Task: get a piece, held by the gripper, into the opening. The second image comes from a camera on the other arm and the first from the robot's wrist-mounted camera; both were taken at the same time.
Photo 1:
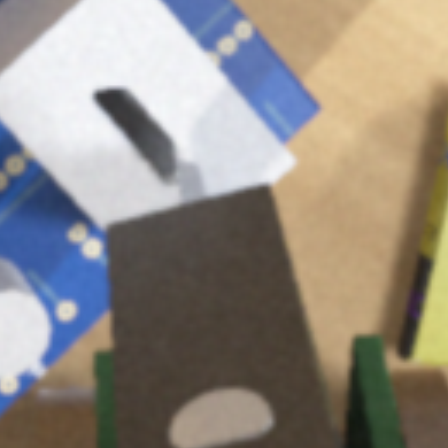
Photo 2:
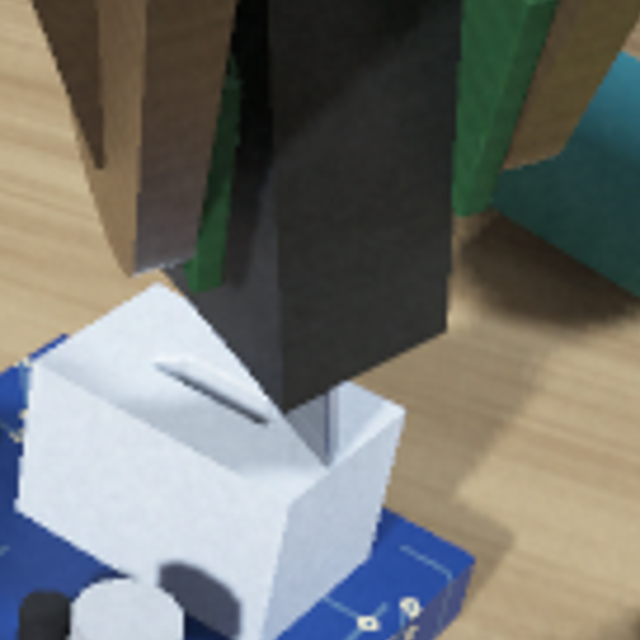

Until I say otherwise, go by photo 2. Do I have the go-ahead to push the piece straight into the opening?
Not yet. Swing the piece's back end 9° to the right and 16° away from the viewer, pivoting on its leading end. Roll it 22° anticlockwise, as seen from its back end. Move the piece 6.1 mm to the left and 3.7 mm away from the viewer. Then guide it straight in.
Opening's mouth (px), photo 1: [142, 129]
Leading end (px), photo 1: [198, 200]
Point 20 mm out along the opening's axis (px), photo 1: [237, 212]
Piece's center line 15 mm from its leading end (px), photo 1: [217, 311]
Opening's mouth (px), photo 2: [218, 385]
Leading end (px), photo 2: [302, 423]
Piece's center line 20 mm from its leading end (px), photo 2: [296, 212]
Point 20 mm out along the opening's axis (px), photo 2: [264, 130]
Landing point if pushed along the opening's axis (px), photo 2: [300, 433]
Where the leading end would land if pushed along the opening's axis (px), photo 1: [195, 197]
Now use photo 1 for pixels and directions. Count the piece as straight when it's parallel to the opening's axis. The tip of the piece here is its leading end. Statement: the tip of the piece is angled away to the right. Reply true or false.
true
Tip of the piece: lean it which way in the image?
Left
